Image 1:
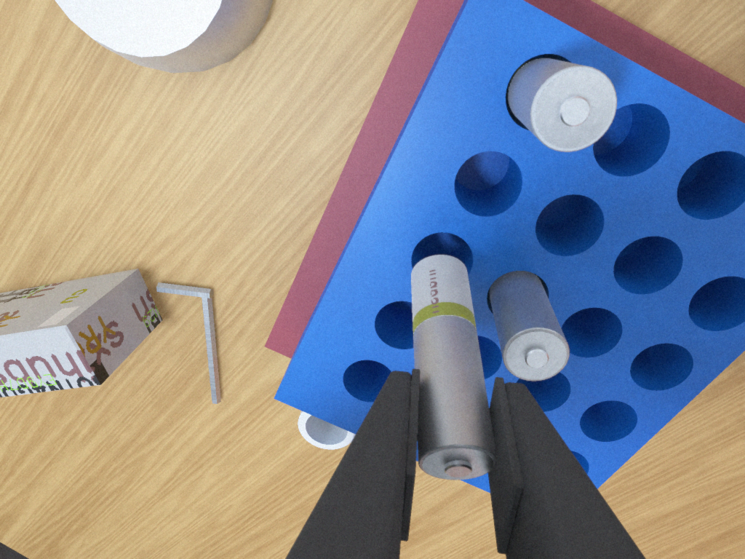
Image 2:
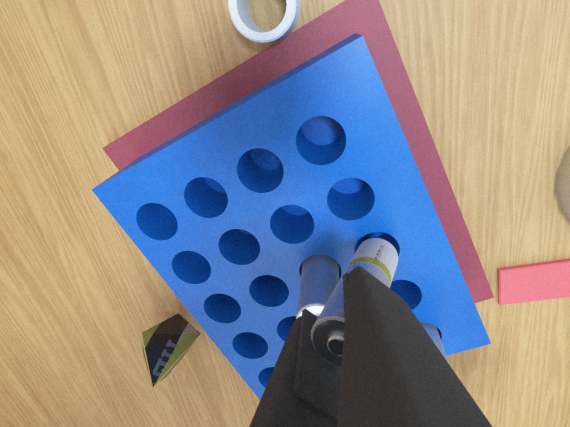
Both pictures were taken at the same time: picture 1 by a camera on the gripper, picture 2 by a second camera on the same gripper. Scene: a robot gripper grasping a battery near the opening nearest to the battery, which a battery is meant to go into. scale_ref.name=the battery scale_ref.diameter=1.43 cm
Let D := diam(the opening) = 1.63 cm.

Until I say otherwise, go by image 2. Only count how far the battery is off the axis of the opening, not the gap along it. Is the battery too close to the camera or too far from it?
Too close

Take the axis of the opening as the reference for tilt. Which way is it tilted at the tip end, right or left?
right

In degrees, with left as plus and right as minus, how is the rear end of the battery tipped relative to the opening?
+15°

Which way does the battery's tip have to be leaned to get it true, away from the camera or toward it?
Toward

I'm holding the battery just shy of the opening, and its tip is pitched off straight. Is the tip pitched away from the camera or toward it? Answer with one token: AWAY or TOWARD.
AWAY

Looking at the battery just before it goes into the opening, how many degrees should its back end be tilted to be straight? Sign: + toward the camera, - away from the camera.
-11°
